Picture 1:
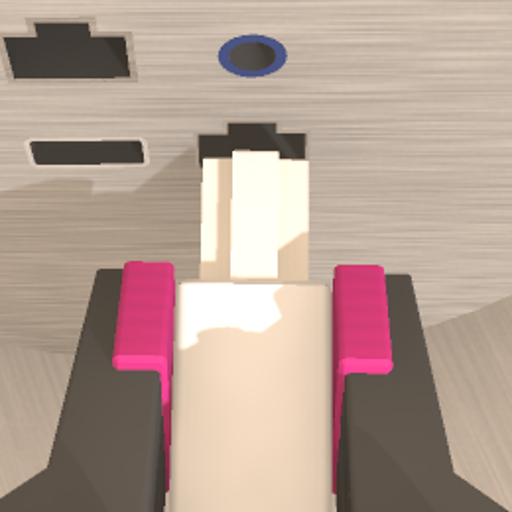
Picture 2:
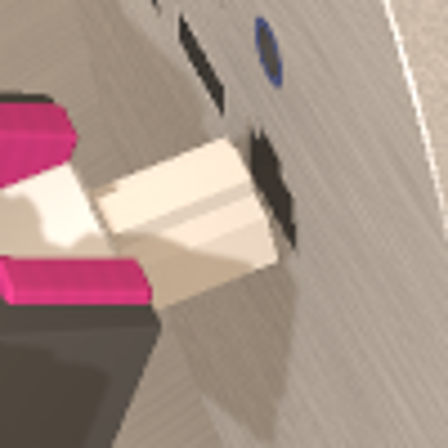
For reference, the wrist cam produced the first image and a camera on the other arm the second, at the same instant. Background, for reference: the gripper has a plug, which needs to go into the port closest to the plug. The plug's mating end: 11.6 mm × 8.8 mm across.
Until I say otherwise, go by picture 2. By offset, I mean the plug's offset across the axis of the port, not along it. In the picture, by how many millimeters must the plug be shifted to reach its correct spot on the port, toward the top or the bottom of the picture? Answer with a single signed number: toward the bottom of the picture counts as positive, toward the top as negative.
-0.7 mm
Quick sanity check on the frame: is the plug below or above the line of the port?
Below
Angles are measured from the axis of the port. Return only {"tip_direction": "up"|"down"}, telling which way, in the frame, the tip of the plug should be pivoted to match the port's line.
{"tip_direction": "down"}
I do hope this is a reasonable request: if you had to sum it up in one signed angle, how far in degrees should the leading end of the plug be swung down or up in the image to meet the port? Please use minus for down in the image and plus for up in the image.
-5°
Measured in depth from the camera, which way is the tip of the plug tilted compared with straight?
Toward the camera
